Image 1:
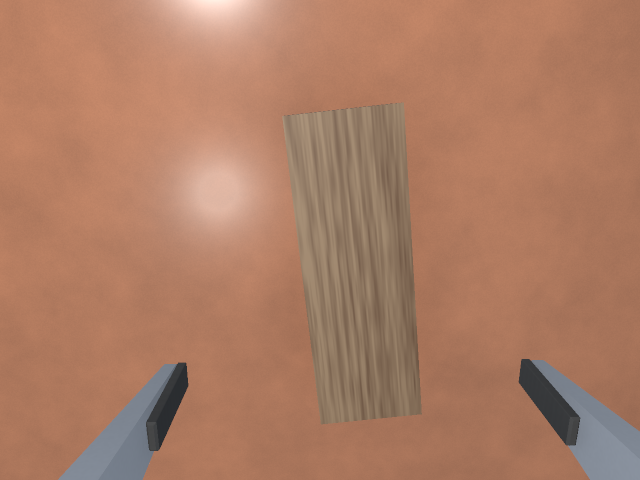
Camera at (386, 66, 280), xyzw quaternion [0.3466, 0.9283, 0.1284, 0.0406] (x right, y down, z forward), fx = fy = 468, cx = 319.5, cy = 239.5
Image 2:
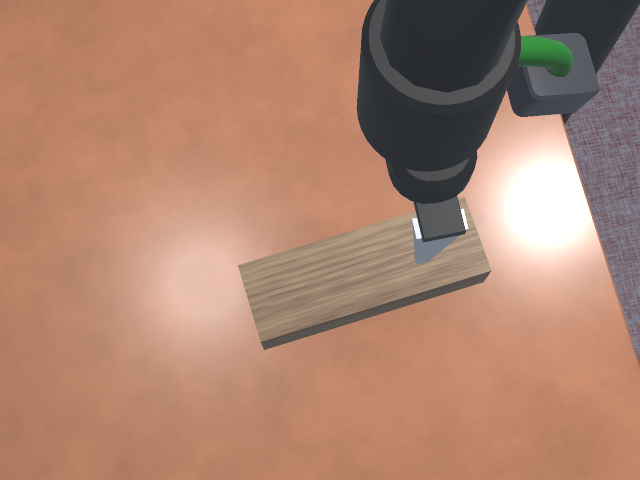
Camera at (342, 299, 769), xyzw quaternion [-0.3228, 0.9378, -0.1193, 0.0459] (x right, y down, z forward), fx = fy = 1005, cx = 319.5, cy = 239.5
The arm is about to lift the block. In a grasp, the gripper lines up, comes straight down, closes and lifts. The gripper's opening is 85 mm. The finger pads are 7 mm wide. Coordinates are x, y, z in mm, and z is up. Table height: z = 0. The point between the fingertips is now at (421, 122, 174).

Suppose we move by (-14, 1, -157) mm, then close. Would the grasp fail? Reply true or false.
false

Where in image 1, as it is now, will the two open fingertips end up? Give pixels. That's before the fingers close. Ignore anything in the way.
(276, 212) and (423, 211)

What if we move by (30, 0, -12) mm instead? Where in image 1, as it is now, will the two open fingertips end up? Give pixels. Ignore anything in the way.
(125, 411) and (416, 407)

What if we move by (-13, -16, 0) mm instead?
(178, 296) and (525, 293)

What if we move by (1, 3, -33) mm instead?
(219, 325) and (480, 323)

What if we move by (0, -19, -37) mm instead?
(176, 272) and (438, 270)

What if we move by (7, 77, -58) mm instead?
(345, 432) and (550, 430)

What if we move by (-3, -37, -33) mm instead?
(137, 228) and (414, 226)

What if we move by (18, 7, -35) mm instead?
(192, 363) and (443, 360)
